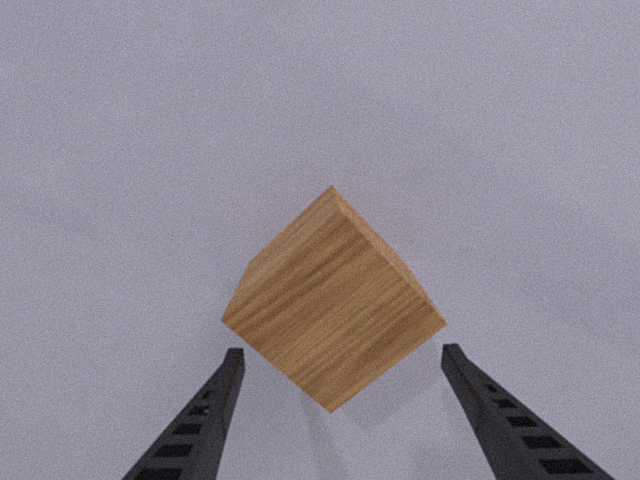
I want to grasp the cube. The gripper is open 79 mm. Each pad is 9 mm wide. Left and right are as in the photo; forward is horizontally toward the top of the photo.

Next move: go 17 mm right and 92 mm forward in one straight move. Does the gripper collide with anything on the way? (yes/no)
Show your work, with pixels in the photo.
Path of the gripper's tip: (343, 357) to (401, 116)
Height above the table: 60 mm to 60 mm
After 6 mm, a finger hits the cube at (243, 338).
Answer: yes
